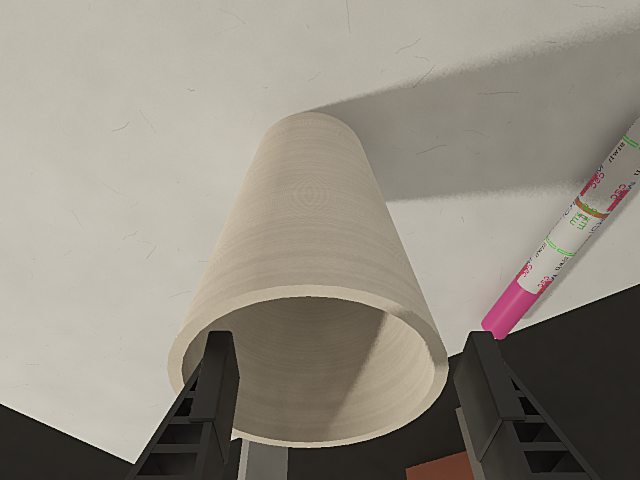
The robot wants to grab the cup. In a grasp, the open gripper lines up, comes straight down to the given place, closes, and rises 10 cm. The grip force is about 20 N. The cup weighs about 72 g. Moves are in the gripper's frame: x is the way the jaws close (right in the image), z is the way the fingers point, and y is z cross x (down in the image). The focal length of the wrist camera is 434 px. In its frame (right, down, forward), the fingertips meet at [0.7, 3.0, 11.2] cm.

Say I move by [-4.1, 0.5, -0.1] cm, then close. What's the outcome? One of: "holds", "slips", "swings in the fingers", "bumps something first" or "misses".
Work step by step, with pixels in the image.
Open fingertips: [79, 370] and [302, 370]
Their height above the table: 11.2 cm
Way in: clear.
The fingers overlap it by 0.3 cm from their tips.
Width at the pads: 0.4 cm
Once gripped, the pads press on it about 5° from head-on.
Weight: about 72 g
Center of mass: [309, 239], 3.4 cm horizontally from the middle of where it's gripped
The pads can hold that.
Answer: holds

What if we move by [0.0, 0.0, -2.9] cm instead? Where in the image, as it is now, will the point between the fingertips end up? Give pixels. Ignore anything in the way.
[358, 473]

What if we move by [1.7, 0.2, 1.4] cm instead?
[405, 319]

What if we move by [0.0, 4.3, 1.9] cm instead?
[338, 385]

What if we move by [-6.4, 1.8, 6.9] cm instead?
[177, 240]

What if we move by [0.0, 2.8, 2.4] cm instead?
[339, 345]

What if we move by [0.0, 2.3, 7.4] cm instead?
[334, 242]

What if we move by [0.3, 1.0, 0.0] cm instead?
[358, 378]
